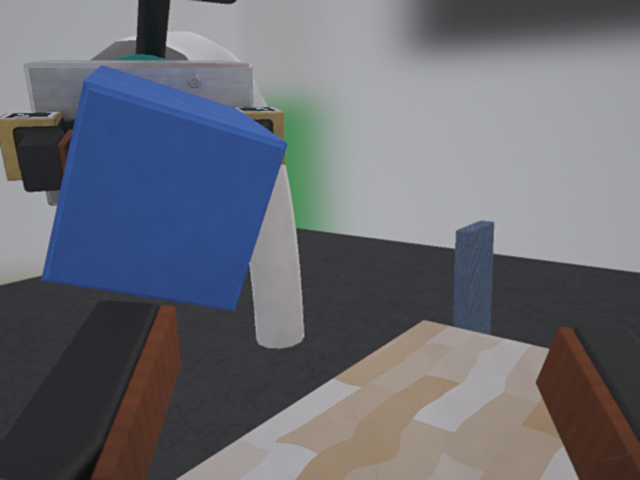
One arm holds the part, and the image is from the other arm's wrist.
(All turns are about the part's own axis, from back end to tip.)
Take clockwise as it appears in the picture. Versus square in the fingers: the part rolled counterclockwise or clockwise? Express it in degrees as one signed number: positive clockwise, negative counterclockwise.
+18.9
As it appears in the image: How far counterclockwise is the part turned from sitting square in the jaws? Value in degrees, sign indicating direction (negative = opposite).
-18.9
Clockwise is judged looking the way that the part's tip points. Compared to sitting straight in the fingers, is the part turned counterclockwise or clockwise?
Counterclockwise
